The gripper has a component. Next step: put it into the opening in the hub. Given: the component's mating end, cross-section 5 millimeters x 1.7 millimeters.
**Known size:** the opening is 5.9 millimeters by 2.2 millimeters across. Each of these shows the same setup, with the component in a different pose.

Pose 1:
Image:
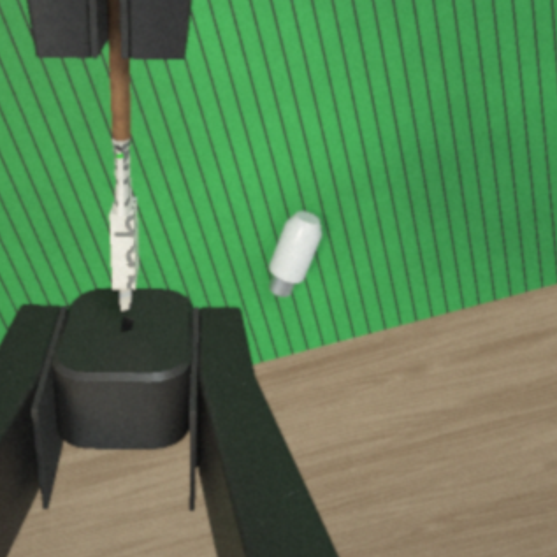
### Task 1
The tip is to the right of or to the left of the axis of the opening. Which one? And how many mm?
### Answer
0 mm
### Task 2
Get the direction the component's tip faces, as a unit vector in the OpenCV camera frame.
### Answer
[-0.02, 0.93, 0.38]

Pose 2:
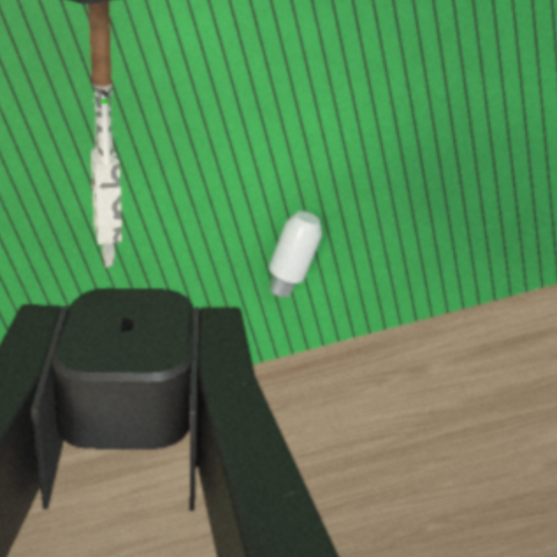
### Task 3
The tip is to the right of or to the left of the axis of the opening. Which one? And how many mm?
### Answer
3 mm left
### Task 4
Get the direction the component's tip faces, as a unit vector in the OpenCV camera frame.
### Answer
[-0.02, 0.93, 0.38]

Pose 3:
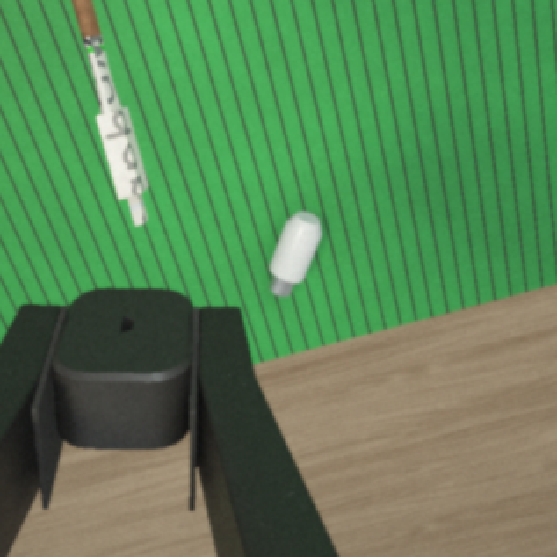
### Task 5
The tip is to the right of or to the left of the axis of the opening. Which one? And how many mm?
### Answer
3 mm right
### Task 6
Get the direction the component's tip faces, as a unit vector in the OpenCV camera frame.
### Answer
[0.24, 0.96, 0.14]

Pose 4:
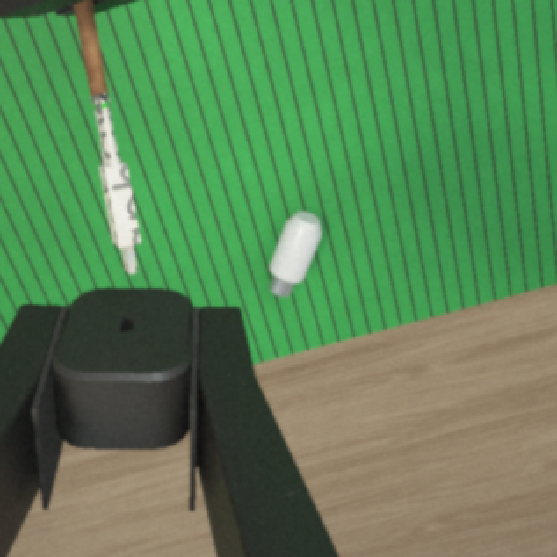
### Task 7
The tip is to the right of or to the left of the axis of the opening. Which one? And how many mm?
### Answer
1 mm right
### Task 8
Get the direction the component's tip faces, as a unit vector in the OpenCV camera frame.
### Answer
[0.17, 0.98, 0.10]

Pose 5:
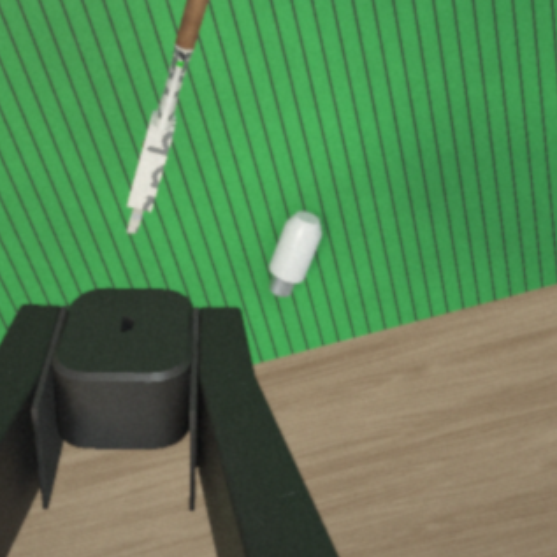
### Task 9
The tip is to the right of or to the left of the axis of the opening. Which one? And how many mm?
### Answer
2 mm right
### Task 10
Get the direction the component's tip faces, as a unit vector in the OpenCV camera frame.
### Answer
[-0.28, 0.89, 0.36]

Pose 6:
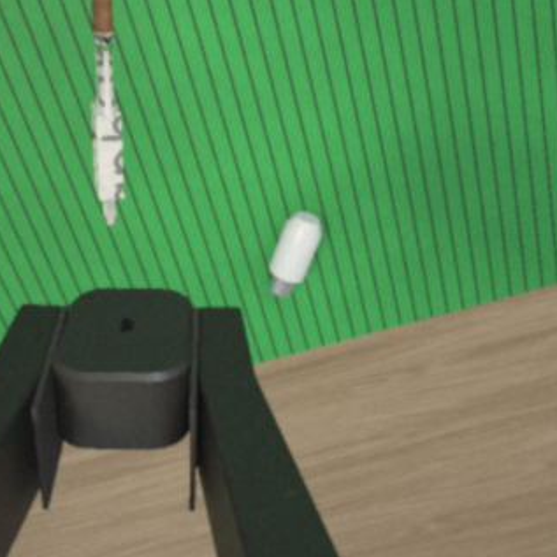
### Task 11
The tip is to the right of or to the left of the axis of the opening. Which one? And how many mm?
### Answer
3 mm left
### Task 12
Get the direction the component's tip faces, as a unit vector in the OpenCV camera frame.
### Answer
[-0.02, 0.93, 0.38]

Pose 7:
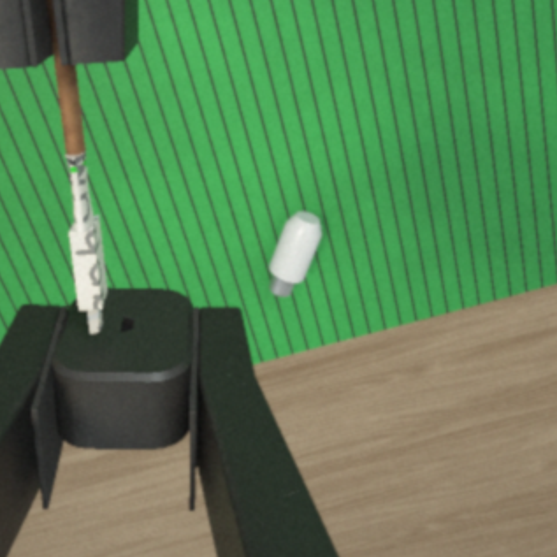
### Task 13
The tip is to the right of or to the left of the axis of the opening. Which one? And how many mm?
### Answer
6 mm left
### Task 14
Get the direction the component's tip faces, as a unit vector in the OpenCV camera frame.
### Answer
[0.06, 0.95, 0.29]
